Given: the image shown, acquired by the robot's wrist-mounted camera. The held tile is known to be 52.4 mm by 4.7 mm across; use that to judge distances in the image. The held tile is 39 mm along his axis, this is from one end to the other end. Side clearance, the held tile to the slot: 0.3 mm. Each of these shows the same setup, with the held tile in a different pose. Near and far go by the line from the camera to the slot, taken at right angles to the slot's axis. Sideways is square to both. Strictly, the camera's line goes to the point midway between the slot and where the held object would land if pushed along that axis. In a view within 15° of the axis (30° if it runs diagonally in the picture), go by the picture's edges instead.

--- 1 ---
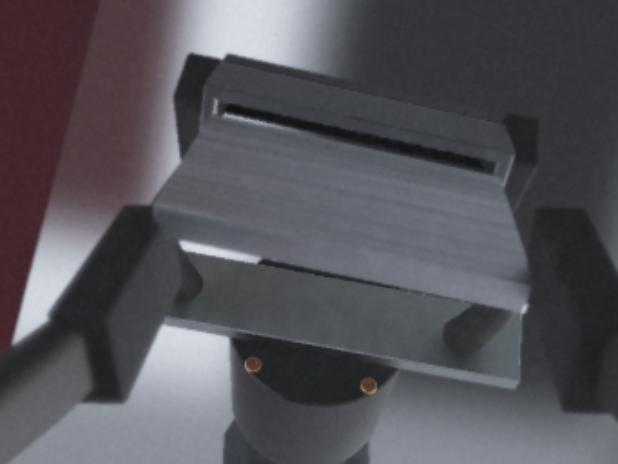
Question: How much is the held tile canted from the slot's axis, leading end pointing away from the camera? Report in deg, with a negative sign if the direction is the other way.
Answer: 0
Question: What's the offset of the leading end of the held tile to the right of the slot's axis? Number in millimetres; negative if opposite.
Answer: 0.0
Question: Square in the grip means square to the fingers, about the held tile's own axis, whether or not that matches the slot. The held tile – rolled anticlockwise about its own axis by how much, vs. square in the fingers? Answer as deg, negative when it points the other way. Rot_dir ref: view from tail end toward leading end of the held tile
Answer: -13
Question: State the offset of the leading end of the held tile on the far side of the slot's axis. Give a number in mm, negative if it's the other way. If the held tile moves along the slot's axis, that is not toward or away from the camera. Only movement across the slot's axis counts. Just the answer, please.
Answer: -0.1
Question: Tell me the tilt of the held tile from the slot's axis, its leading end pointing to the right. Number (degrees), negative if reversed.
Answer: 0
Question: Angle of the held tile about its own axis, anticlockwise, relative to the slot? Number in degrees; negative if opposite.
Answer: 0
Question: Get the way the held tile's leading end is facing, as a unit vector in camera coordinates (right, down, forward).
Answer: [0.05, -0.51, 0.86]
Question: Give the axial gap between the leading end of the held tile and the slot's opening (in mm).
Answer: 6.5

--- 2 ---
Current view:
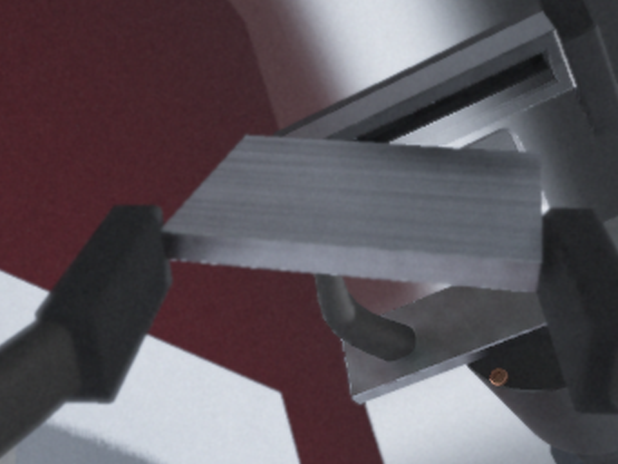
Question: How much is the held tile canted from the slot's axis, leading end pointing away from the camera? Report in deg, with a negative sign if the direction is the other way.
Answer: -2
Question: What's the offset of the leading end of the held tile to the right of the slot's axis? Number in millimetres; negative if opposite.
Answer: -3.0
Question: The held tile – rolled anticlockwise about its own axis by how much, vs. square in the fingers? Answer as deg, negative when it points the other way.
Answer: 0
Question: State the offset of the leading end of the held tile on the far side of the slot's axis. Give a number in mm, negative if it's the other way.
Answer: +3.6
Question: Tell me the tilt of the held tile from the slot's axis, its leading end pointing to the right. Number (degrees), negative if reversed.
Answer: +7
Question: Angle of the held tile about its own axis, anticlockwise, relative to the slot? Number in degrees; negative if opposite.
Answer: -26
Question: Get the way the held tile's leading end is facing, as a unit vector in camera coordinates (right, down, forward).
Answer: [0.21, -0.52, 0.83]
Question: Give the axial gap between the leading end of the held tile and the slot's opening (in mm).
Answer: 3.3

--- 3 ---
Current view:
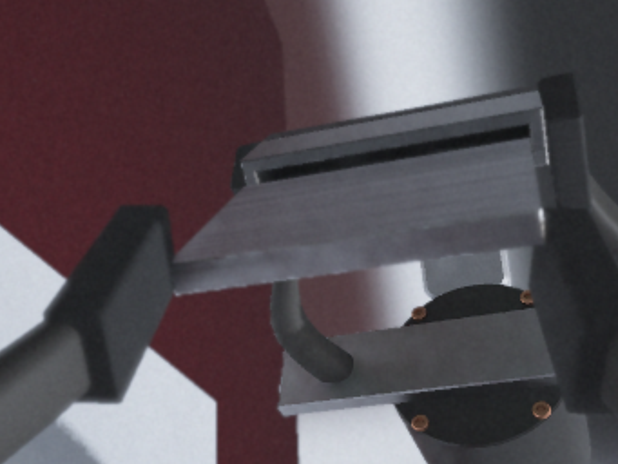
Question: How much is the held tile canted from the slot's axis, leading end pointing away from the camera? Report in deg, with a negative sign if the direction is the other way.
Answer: 0
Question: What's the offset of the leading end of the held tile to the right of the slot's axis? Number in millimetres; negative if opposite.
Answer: 0.0
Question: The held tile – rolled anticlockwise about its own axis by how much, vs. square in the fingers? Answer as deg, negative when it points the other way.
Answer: +12
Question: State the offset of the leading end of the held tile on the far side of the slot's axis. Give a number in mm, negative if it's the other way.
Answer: 0.0
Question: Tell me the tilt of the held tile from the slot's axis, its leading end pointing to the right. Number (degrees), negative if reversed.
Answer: 0
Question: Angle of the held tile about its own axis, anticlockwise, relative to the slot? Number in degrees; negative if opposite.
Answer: 0
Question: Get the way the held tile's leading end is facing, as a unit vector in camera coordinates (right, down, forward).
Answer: [0.18, -0.42, 0.89]
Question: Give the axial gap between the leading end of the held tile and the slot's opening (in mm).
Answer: 8.8

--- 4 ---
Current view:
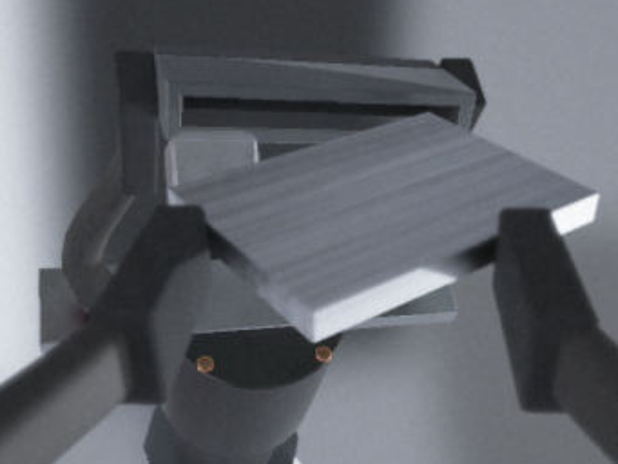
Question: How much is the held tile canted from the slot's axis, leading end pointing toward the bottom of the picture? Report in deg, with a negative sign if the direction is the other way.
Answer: -2
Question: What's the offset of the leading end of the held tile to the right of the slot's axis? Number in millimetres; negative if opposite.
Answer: -6.8
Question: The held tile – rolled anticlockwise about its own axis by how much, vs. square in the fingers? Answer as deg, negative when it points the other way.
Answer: -2
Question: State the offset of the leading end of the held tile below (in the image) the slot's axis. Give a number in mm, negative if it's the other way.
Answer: +2.2
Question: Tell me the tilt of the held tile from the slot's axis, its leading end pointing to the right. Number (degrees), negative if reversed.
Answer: -20
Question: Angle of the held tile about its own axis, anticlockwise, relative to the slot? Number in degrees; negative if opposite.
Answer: +8
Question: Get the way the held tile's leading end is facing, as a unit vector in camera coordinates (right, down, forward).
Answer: [-0.59, -0.47, 0.65]
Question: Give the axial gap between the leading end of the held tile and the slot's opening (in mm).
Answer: 12.9
